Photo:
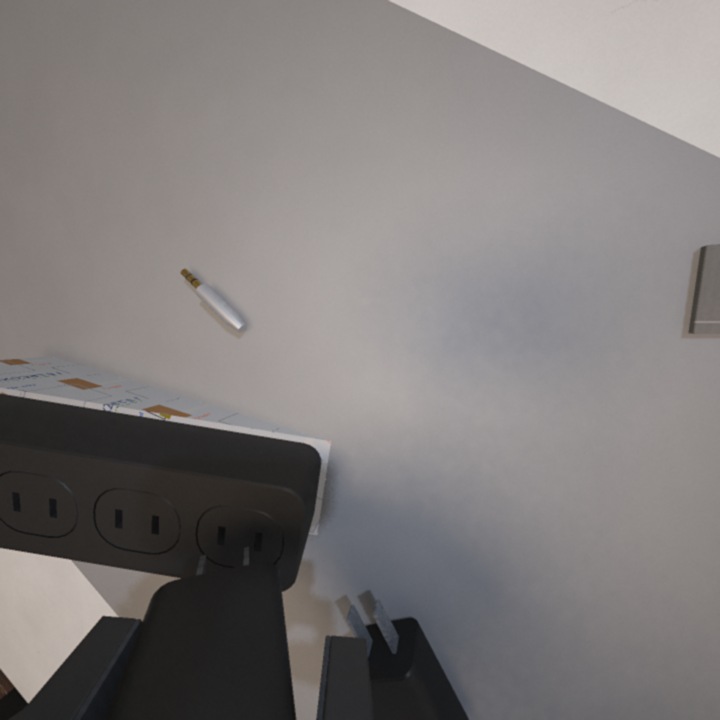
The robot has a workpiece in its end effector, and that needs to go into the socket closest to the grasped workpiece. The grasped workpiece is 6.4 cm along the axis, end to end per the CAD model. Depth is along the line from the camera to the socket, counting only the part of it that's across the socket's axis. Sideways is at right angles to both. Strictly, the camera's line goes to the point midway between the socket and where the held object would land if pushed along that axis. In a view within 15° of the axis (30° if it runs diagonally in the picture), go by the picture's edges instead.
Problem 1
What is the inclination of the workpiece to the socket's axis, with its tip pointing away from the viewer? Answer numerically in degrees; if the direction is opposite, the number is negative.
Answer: 15
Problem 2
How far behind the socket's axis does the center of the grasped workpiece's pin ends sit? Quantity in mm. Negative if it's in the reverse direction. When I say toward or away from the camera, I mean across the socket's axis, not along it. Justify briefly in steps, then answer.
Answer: Tip at [225, 559], socket at [239, 539]
Gap along the axis ≈ 4.7 mm
Pushed straight in, it lands at [232, 547]
Its miss has a component of 11.1 px away from the viewer
Scale that way ≈ 2.51 px/mm
Offset = 11.1 / 2.51 = 4.4 mm
Answer: 4.4
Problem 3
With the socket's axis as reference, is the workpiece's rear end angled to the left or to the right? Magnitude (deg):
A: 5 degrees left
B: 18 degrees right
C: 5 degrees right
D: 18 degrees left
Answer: B
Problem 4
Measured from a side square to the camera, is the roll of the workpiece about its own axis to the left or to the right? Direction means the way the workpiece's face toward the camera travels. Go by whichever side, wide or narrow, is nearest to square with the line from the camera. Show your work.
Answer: Across its tip, its midline runs from [200, 564] to [248, 554]
Square to the camera, that would run from [200, 562] to [248, 556]
So it's rolled about 5° to the left
Answer: left
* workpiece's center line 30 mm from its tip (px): [213, 659]
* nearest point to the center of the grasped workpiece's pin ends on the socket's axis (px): [233, 550]
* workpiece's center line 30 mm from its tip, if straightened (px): [157, 675]
